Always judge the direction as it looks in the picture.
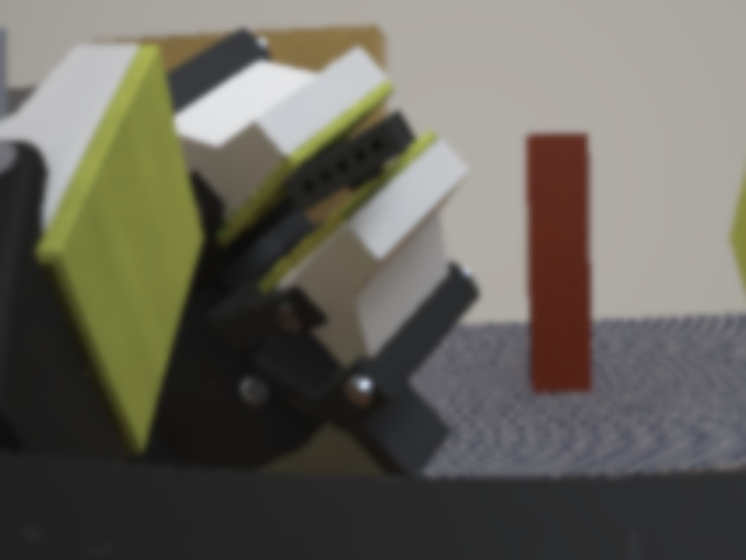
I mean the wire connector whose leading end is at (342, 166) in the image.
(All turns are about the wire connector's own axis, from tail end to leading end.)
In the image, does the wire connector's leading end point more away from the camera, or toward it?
Toward
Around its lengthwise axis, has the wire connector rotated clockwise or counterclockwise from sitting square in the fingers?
Clockwise
